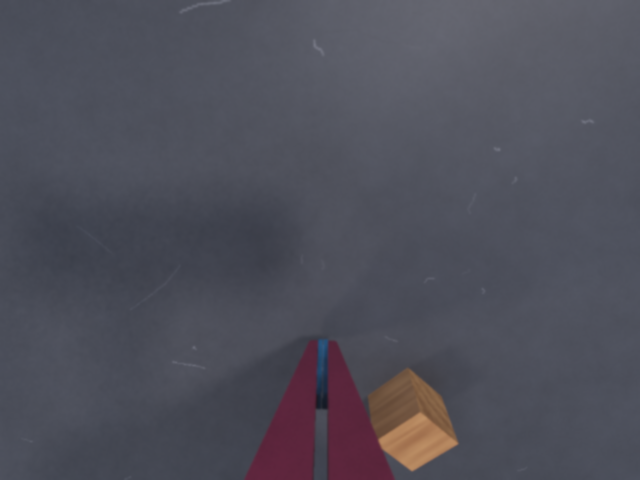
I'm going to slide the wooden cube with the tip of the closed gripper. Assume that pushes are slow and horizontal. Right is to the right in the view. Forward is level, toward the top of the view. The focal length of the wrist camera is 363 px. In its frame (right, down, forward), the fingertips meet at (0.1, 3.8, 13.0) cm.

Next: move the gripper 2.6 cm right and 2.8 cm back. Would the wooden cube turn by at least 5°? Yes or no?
Yes
